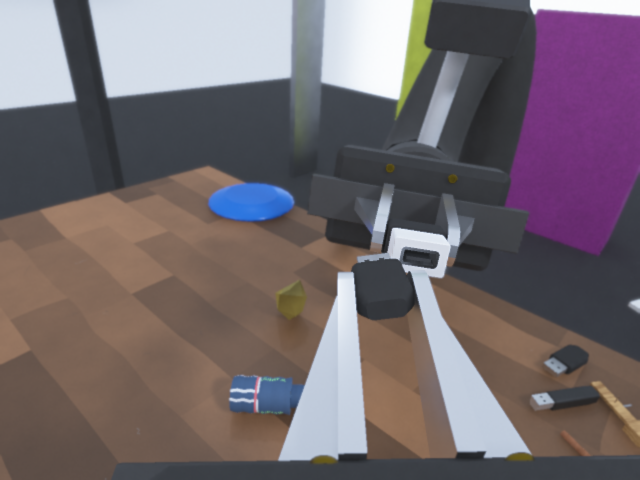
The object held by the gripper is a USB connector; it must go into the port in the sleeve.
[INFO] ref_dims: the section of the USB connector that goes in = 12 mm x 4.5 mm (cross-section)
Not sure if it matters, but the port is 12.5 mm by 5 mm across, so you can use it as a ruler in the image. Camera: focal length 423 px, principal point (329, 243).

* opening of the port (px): (419, 257)
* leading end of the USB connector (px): (373, 260)
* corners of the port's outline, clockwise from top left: (404, 249), (436, 254), (434, 266), (402, 261)
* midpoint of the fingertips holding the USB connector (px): (379, 280)
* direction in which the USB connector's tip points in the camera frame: [0.01, -0.30, 0.95]
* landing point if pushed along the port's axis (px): (372, 254)
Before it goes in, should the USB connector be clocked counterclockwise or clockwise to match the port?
clockwise
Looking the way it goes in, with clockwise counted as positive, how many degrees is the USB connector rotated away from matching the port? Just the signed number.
-16
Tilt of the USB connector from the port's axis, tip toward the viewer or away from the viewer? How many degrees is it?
1° toward
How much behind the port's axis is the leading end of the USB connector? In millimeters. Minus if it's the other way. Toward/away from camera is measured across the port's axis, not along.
-6
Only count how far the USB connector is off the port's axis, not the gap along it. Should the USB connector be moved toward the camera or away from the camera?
away from the camera
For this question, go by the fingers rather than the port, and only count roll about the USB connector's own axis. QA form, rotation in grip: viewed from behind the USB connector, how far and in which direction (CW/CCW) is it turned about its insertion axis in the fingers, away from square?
6° CCW
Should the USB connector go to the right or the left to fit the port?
It should go to the right.
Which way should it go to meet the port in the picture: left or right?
Right
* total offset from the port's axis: 18 mm
